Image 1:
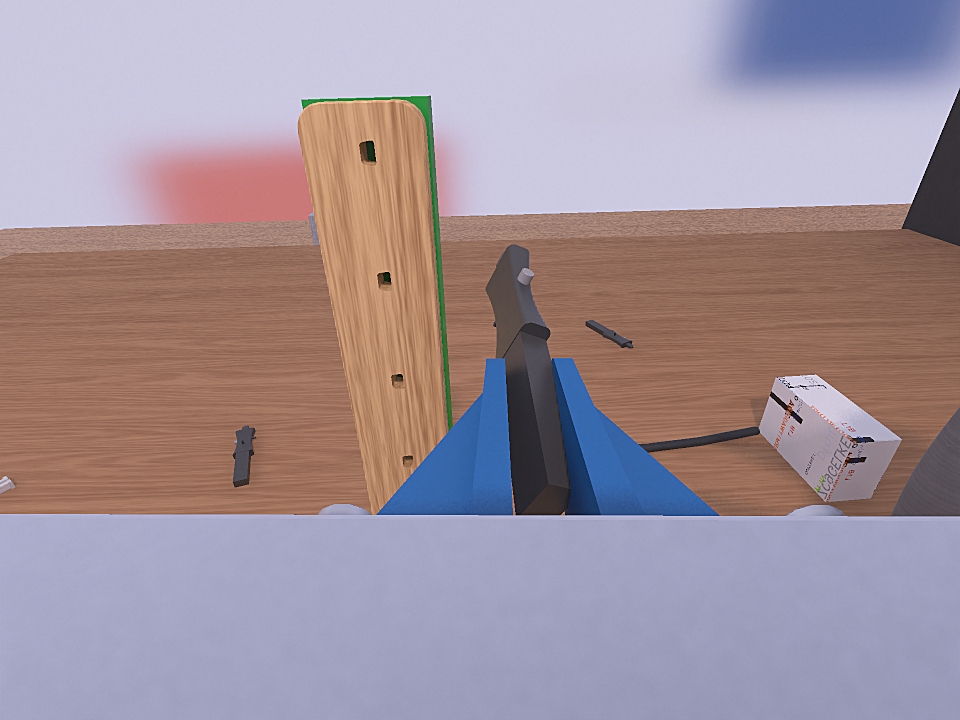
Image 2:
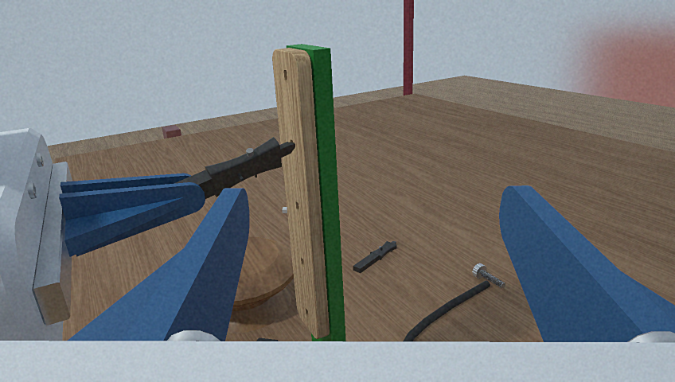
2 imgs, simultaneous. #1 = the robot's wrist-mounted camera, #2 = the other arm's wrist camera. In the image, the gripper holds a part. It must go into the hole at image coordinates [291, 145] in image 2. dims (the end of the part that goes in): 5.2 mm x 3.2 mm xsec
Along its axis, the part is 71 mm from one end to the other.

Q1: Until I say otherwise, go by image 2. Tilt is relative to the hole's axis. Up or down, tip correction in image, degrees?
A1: Down 12°
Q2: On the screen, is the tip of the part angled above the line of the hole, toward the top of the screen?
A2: Yes
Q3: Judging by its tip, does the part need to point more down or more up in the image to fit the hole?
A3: down
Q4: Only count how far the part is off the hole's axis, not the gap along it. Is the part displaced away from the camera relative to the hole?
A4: No
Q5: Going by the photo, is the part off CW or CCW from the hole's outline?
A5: It's off 26° CW.
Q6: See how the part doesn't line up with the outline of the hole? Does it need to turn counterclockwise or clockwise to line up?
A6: counterclockwise
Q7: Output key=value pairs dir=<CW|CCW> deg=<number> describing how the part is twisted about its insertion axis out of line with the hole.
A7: dir=CW deg=26
